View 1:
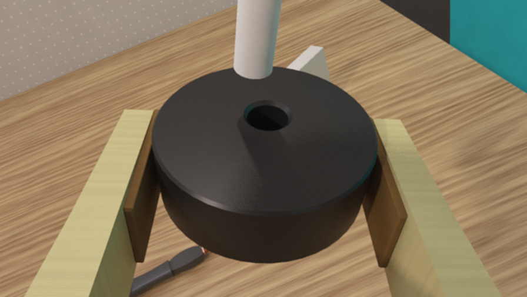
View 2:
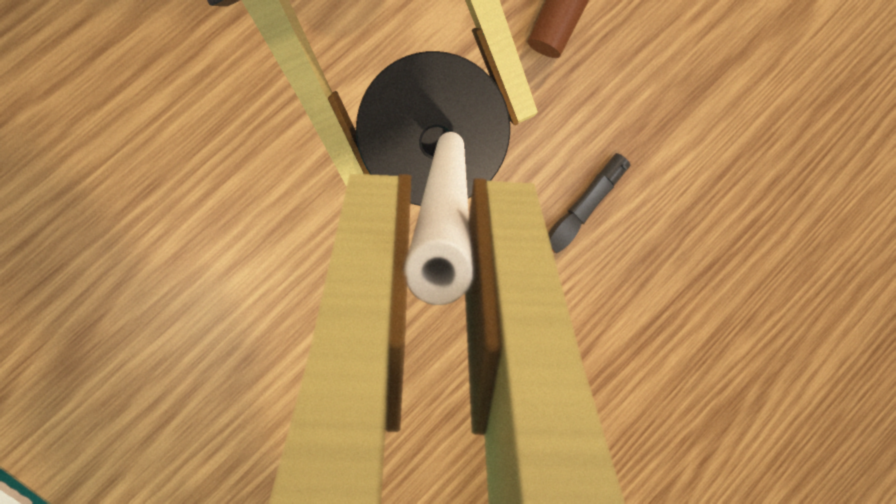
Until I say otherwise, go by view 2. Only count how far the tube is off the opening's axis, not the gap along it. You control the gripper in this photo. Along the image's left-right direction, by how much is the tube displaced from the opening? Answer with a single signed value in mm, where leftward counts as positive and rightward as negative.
-3.9 mm
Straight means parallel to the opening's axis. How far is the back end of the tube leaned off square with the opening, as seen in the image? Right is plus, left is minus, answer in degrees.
-3.6°
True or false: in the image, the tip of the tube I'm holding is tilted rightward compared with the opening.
True
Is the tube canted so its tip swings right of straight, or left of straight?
Right
